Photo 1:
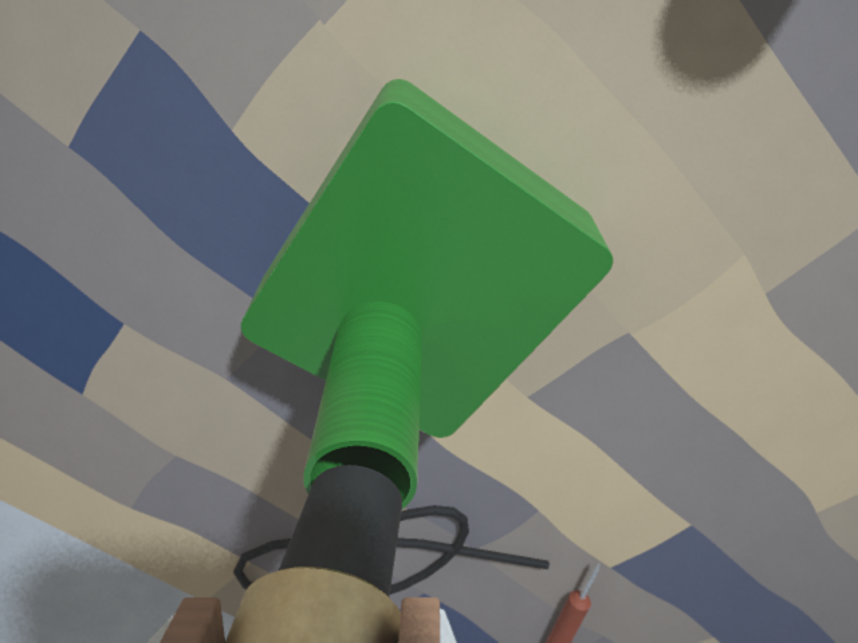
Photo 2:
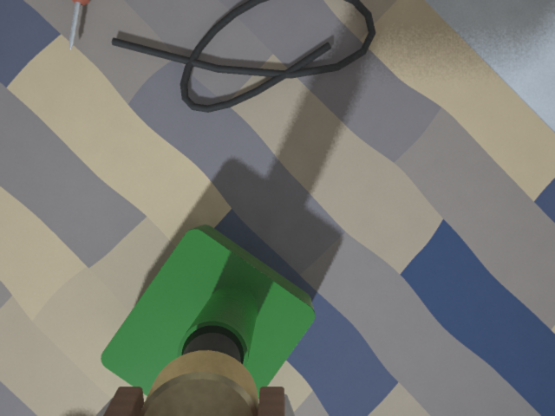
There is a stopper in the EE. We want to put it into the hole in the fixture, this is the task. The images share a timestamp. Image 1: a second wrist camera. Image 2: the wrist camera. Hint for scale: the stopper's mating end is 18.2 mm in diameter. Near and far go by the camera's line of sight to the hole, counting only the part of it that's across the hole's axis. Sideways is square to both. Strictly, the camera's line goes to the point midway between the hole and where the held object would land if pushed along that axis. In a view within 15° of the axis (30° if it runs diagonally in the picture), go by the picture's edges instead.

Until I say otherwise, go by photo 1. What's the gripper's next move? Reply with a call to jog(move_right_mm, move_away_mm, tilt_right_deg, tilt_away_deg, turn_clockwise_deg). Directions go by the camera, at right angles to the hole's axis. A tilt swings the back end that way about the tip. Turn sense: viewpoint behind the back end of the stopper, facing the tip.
jog(0.3, -0.1, 6, -1, 0)

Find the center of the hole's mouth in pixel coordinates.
(360, 482)

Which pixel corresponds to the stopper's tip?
(356, 498)

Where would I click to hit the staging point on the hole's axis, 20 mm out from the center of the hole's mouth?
(348, 575)

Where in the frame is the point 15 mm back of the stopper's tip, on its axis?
(337, 569)

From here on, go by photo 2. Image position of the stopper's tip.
(211, 361)

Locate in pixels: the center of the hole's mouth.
(212, 356)

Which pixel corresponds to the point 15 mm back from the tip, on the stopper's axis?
(207, 385)

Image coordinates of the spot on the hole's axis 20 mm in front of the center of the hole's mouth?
(199, 387)

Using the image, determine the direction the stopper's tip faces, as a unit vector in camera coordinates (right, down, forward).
[-0.10, -0.03, 0.99]

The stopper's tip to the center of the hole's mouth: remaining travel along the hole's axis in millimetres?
4 mm

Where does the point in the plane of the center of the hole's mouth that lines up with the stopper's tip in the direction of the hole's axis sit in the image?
(213, 356)

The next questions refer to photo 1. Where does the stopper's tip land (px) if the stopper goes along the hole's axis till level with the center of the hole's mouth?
(358, 482)

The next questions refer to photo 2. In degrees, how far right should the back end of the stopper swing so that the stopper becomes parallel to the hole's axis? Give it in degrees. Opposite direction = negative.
-5

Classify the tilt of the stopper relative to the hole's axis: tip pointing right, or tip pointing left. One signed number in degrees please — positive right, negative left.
-5
